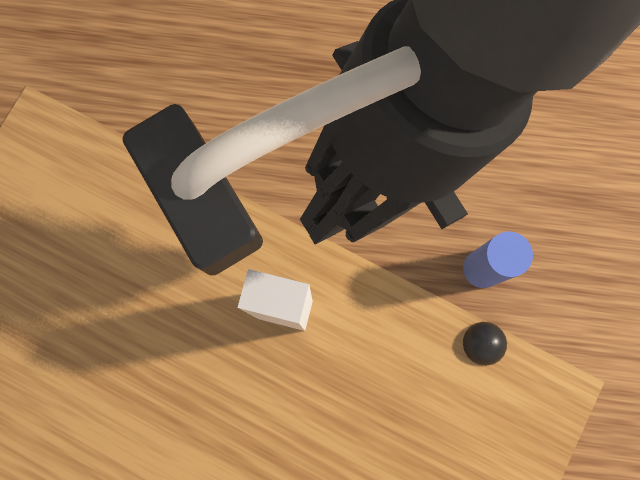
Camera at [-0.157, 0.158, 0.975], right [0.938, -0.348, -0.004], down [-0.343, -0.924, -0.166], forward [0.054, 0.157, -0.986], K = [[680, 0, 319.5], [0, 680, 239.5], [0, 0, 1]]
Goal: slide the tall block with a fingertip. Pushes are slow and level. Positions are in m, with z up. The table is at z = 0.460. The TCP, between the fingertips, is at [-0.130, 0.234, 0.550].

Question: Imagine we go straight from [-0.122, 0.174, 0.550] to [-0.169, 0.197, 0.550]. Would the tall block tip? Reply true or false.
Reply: true
